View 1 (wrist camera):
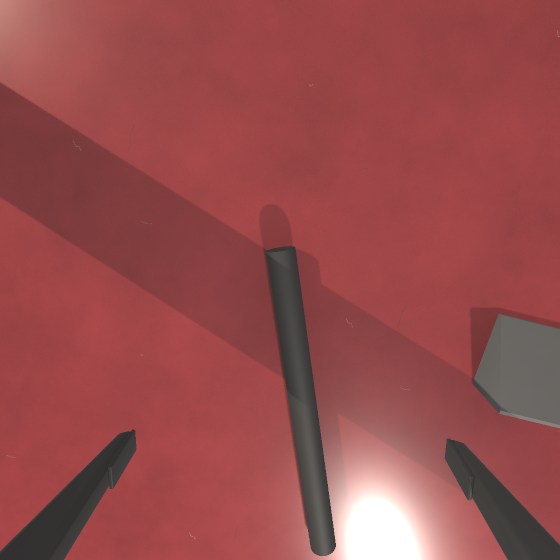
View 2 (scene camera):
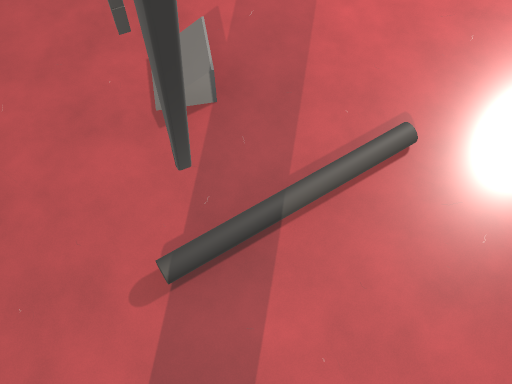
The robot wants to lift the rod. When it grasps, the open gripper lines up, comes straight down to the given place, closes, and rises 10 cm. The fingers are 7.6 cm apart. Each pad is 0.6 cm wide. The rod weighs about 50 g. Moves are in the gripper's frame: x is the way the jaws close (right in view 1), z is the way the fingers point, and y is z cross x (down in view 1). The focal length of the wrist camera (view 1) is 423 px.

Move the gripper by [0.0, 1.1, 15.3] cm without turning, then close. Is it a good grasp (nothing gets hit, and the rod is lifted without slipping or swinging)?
No.

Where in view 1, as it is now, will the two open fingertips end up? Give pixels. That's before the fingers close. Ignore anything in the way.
[228, 307] and [354, 309]

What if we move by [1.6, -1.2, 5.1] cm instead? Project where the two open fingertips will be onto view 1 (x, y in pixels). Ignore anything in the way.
[228, 325] and [442, 329]
